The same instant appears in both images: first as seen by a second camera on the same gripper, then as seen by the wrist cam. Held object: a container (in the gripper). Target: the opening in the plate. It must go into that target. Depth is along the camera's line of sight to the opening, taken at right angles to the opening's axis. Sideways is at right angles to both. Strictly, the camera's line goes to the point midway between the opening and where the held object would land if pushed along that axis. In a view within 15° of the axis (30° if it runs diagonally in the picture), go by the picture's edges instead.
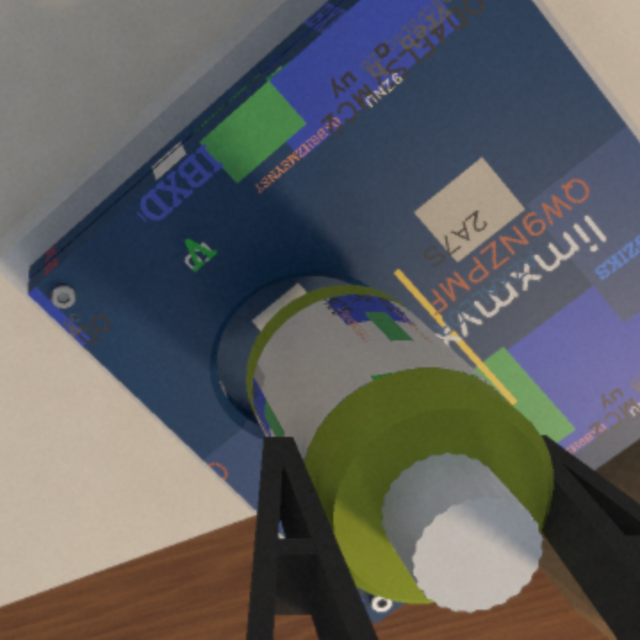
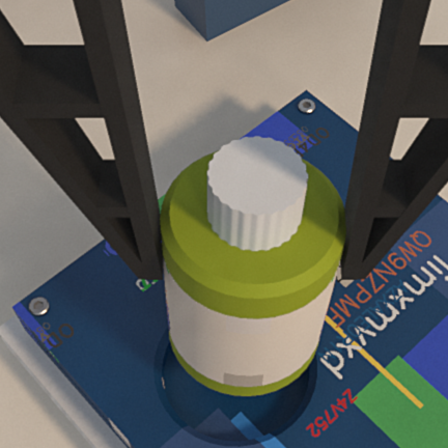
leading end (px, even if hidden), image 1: [334, 367]
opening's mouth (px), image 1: [307, 361]
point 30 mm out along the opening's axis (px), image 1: [346, 436]
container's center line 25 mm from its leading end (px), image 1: [379, 426]
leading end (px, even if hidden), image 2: [244, 329]
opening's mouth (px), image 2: [235, 365]
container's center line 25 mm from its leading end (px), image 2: [248, 278]
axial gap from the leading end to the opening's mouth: 12 mm
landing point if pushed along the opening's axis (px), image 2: [244, 348]
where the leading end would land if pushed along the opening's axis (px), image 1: [318, 340]

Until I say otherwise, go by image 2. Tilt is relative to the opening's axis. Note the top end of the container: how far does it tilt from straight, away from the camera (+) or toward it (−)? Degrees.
3°

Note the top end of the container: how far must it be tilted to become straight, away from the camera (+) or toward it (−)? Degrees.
-3°

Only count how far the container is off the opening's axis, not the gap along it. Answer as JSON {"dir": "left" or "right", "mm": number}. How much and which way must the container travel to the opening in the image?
{"dir": "left", "mm": 2}

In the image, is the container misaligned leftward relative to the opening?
No

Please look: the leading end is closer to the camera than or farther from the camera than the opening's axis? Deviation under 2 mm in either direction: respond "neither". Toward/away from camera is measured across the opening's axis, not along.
farther

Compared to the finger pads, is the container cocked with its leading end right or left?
left

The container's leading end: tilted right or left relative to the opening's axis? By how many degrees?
2° left

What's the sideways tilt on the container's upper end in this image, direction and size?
Right, 2°

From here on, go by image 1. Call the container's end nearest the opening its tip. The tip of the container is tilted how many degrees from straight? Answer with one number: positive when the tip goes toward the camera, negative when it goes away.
-2°

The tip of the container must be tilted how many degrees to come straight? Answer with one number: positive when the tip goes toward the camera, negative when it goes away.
+2°
